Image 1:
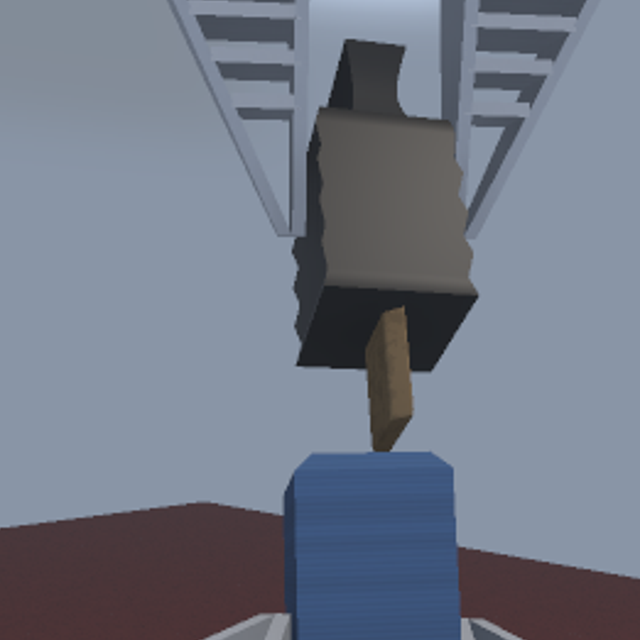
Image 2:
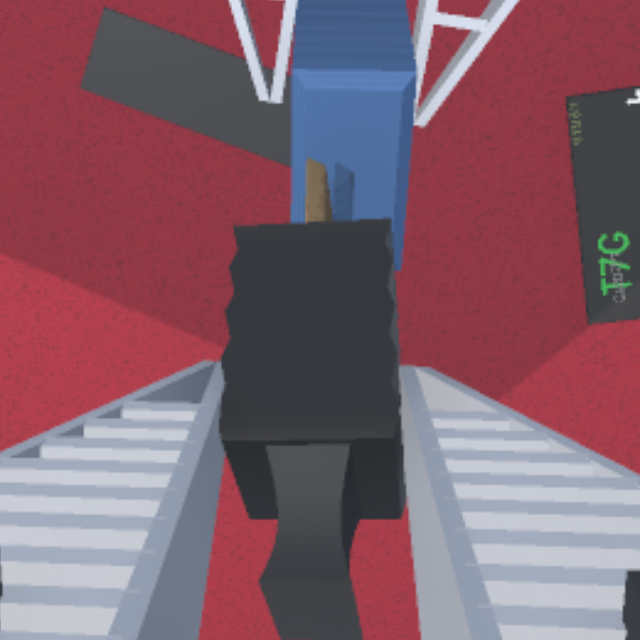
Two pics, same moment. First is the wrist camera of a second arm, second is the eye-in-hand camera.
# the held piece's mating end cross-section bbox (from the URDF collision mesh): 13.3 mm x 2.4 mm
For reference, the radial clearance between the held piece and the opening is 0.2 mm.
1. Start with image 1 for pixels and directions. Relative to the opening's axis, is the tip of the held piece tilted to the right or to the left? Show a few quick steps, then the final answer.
Tip at [390, 436]
50 mm back along its center line: [364, 112]
If it were straight, that would be at [375, 53]
The difference has a component of 12.3 px to the left
At about 7.39 px/mm, that's 12.3 / 7.39 = 1.7 mm
Its rear end leans asin(1.7 / 50) = 2° that way, so its tip points to the right
So: Right

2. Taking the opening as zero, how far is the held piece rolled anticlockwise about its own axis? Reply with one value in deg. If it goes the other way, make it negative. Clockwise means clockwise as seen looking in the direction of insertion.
+7

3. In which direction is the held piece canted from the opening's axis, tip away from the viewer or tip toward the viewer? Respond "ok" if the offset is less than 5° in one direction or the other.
Toward

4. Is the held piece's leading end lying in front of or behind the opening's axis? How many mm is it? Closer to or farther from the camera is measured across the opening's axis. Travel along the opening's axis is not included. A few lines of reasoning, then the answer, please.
Image 1: tip at [390, 436], opening at [360, 470]
Image 2: tip at [320, 189], opening at [343, 203]
Let g be the gap along the axis, d the offset away from image 1's camera, and s the offset to the right in image 1
s ≈ 3.8 mm
In image 1 it looks 3.9 mm out along the axis: 0.99 g - 0.1 d = 3.9
In image 2 it looks -2.0 mm out along the axis: 0.57 g + 0.81 d - 0.15 s = -2.0
Solving: g = 3.5 mm, d = -4.2 mm
So: In front, 4.2 mm

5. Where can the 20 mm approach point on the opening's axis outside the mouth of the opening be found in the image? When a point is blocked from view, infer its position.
[355, 313]

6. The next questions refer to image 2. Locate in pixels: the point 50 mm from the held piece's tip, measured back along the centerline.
[314, 562]

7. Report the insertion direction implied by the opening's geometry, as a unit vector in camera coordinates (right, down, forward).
[0.06, -0.52, 0.85]

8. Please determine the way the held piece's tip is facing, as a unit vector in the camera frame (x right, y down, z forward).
[0.05, -0.73, 0.68]

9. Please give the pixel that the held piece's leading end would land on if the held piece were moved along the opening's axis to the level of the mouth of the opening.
[320, 175]

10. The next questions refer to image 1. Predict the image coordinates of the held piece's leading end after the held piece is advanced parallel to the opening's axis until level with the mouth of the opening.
[391, 465]

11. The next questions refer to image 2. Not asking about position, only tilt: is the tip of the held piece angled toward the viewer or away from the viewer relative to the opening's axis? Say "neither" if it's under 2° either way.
Toward
